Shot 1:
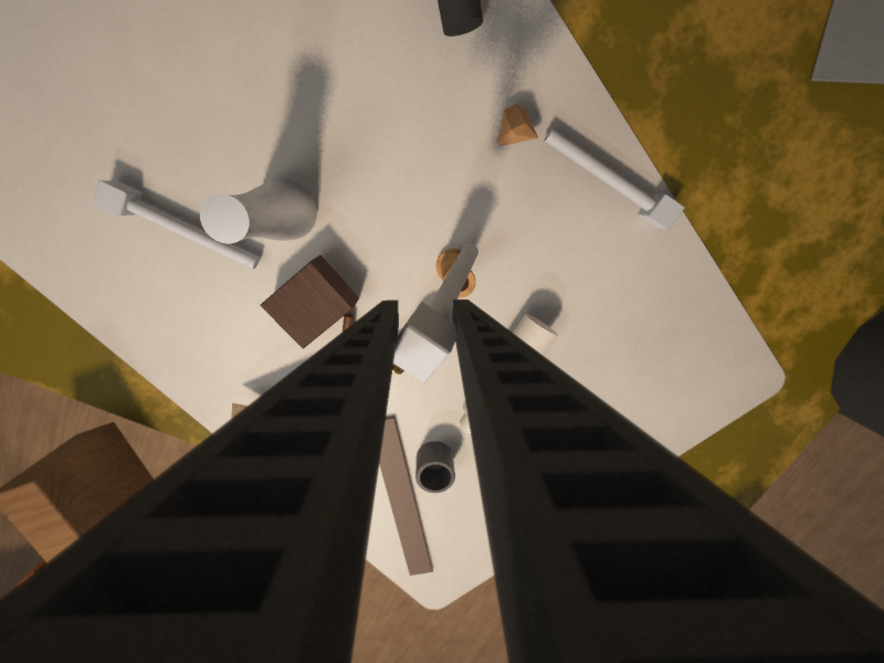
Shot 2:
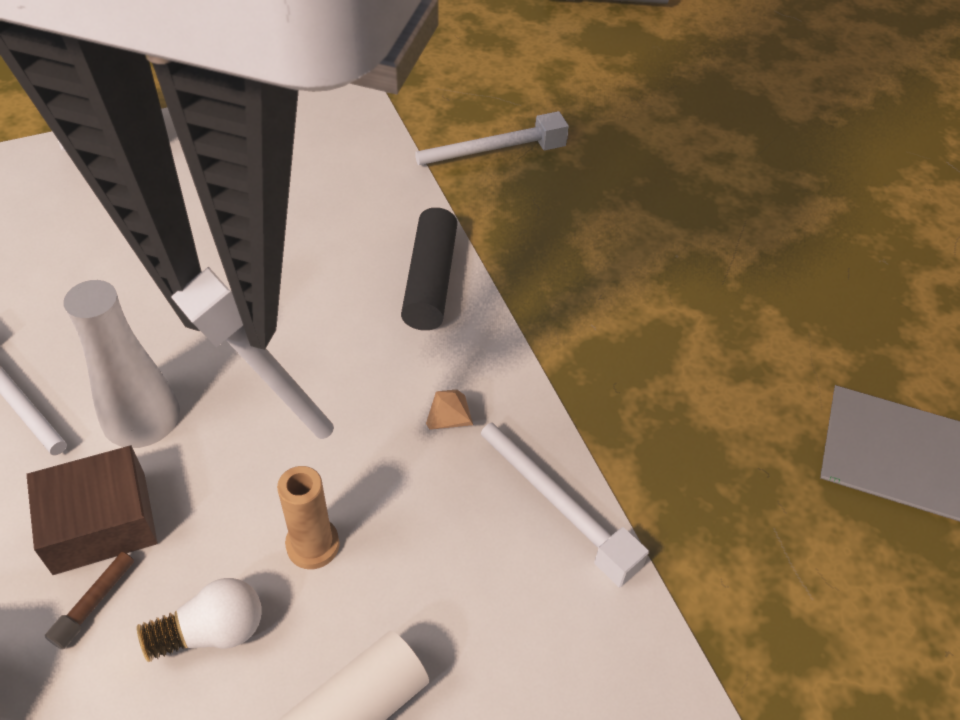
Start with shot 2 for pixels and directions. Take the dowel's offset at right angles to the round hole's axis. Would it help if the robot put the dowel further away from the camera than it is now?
No
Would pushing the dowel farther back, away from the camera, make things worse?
Yes
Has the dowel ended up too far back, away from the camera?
Yes
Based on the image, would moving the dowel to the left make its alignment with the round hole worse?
No
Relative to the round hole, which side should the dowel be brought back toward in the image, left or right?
Left
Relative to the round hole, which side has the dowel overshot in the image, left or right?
Right
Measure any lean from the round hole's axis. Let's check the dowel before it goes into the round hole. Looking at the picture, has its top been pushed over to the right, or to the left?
Left
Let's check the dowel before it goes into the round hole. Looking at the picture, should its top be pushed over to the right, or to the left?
Right
